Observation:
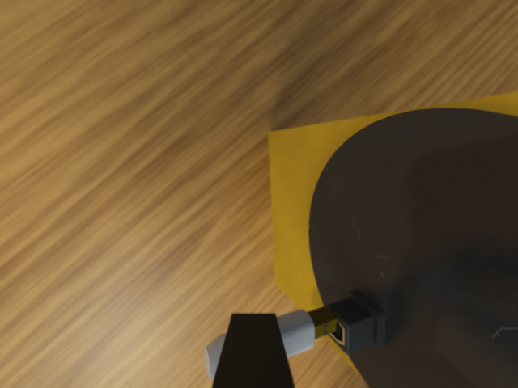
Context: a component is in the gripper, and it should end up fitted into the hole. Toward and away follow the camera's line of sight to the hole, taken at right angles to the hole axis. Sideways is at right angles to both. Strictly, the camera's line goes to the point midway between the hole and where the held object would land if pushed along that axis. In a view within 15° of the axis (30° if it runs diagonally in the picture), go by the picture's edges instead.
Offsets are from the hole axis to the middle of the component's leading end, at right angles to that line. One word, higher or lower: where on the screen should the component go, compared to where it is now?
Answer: lower

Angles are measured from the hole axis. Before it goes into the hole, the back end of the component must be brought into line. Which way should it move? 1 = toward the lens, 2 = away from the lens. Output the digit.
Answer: 2

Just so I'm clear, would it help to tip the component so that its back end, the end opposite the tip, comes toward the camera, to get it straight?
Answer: No

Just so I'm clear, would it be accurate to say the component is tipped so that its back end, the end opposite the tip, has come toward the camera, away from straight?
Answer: Yes
